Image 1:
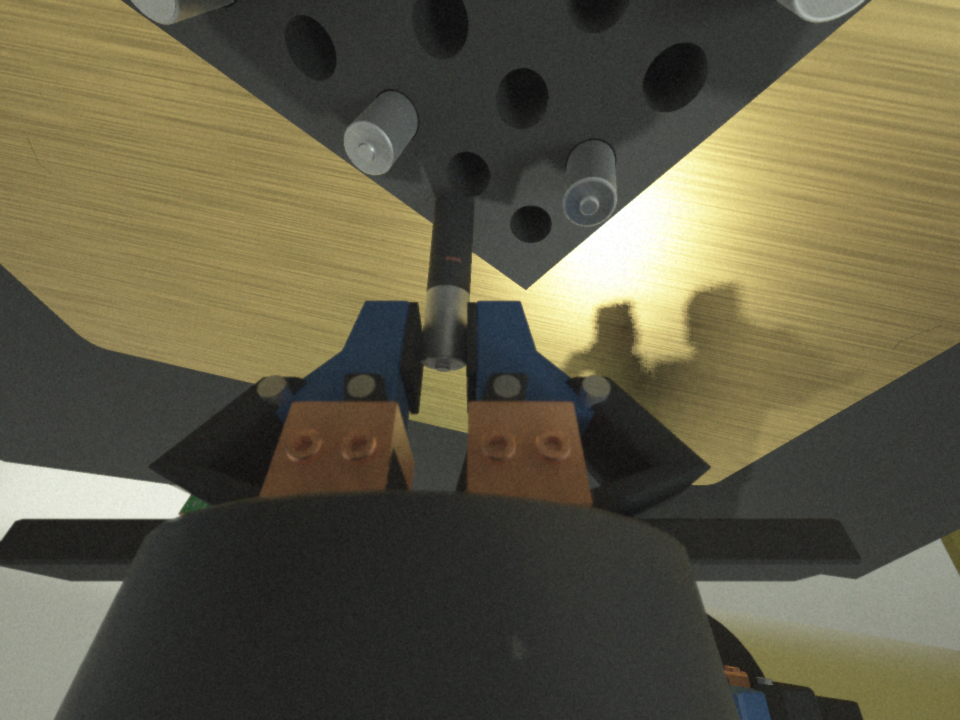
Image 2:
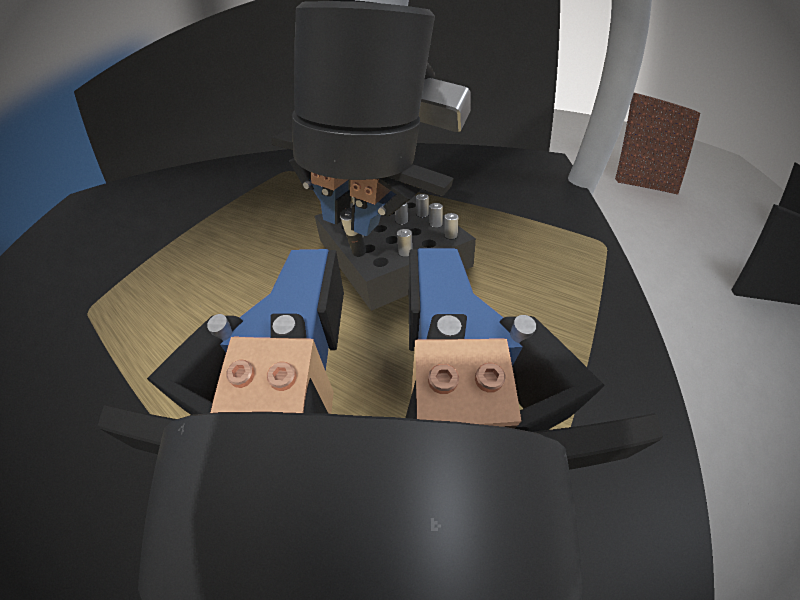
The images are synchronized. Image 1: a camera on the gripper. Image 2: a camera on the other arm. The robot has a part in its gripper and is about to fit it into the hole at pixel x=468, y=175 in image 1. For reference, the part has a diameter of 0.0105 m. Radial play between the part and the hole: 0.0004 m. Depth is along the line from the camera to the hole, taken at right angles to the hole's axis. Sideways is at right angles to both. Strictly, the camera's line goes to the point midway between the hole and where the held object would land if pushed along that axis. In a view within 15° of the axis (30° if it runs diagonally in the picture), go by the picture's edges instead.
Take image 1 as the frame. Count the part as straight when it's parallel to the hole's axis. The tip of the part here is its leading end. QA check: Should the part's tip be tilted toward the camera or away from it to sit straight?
The tip should be tilted 15° away from the camera.

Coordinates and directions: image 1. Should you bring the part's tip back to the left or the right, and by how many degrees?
The right, 16°

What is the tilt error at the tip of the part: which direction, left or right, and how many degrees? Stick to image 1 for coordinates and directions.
Left, 16°

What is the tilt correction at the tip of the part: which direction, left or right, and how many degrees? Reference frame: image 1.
Right, 16°

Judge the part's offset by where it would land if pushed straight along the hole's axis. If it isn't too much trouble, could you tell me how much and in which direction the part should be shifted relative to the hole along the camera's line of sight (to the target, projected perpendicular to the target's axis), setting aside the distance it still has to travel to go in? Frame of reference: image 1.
8.3 mm toward the camera
